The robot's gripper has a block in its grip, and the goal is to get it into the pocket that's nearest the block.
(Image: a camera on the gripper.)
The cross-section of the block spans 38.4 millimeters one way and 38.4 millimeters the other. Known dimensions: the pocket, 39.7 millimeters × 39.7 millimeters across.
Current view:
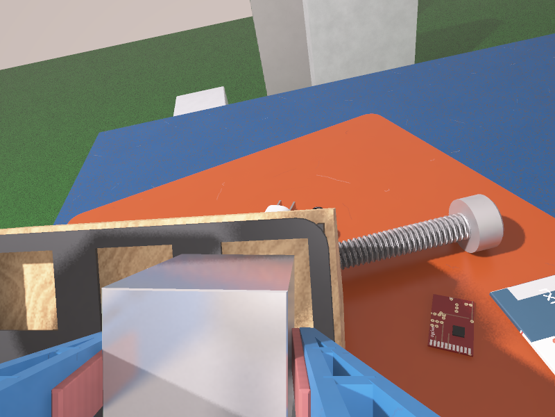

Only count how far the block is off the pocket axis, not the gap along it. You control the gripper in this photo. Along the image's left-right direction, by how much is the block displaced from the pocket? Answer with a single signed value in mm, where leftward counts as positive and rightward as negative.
+1.0 mm
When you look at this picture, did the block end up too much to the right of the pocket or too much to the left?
left
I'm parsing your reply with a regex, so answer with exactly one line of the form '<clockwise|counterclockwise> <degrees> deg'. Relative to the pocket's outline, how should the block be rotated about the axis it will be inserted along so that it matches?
counterclockwise 4 deg
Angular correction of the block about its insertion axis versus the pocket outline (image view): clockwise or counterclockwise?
counterclockwise
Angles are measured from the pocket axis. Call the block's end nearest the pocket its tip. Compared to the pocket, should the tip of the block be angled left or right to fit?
Right.
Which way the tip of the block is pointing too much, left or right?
It points too much to the left.
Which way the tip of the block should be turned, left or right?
It should be turned to the right.
